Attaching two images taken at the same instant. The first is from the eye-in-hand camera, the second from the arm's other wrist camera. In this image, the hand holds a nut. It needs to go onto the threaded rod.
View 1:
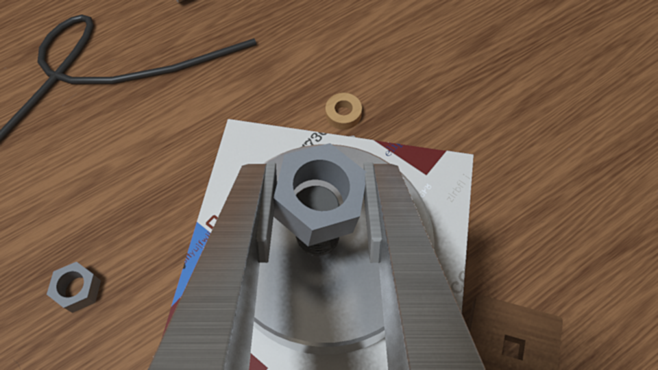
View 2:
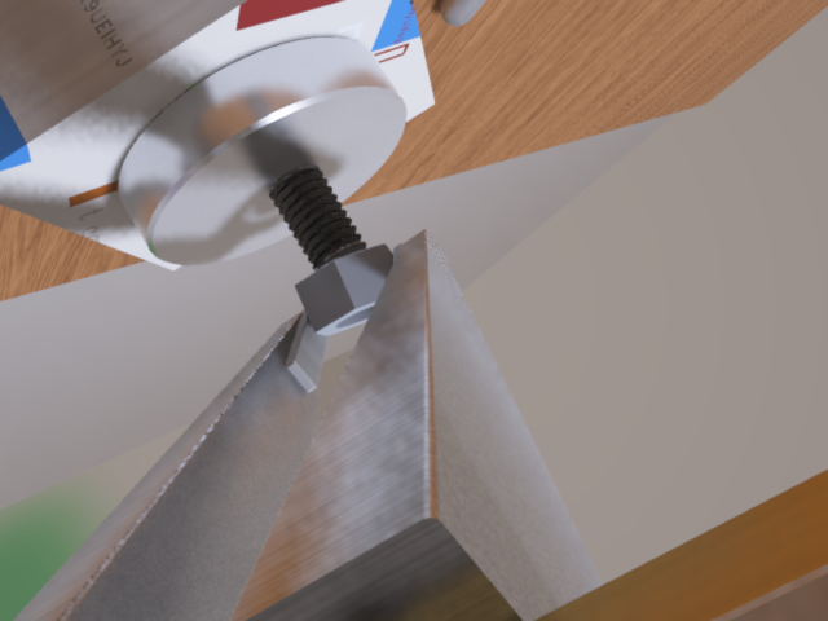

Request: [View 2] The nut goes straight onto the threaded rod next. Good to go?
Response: Not yet. Swing the nut's back end 7° to the right, pivoting on its leading end. Then push it straight on.
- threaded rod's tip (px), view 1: [315, 206]
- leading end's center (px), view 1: [316, 203]
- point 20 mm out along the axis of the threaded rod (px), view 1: [312, 166]
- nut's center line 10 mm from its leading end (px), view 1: [321, 185]
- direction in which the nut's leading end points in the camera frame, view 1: [-0.11, 0.44, 0.89]
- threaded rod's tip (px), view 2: [342, 260]
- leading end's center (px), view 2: [344, 267]
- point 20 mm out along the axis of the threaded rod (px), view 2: [394, 346]
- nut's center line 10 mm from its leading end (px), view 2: [365, 313]
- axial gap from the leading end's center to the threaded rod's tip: 1 mm
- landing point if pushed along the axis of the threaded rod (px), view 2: [340, 261]
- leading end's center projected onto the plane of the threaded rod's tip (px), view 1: [317, 206]
